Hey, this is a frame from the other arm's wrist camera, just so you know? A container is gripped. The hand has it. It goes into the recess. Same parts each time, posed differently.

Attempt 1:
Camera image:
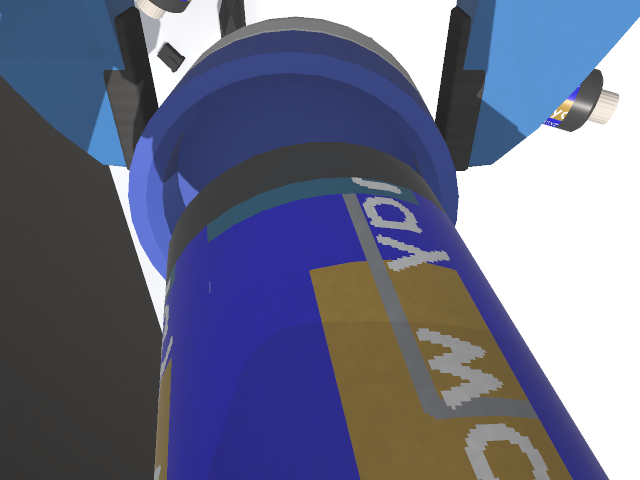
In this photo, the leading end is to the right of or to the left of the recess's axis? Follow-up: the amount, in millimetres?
right, 2.1 mm

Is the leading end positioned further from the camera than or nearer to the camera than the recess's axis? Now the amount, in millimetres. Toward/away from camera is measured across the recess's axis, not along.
nearer, 4.8 mm

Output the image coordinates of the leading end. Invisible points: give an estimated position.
(307, 251)

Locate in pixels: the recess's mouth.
(294, 220)

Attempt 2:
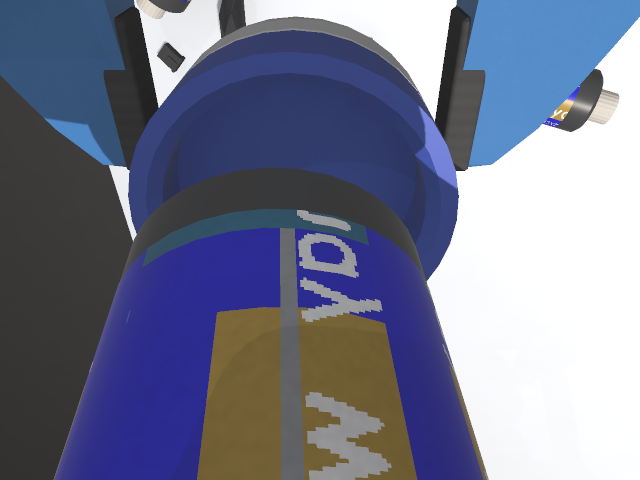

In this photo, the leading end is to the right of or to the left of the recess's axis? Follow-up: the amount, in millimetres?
left, 1.6 mm

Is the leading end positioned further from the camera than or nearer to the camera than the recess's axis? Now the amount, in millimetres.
nearer, 3.4 mm

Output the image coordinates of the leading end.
(276, 275)

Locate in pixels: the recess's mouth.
(294, 220)
